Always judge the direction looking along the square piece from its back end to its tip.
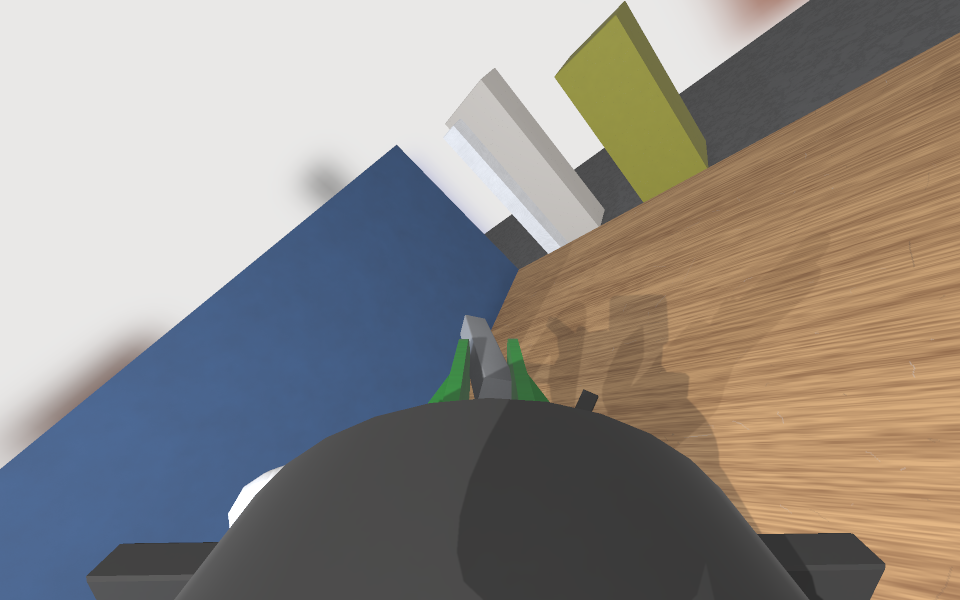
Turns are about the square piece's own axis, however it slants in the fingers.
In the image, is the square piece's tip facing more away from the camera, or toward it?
away
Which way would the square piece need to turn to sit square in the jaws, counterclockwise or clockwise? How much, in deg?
counterclockwise, 15°
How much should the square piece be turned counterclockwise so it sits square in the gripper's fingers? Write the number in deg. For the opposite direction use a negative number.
+15
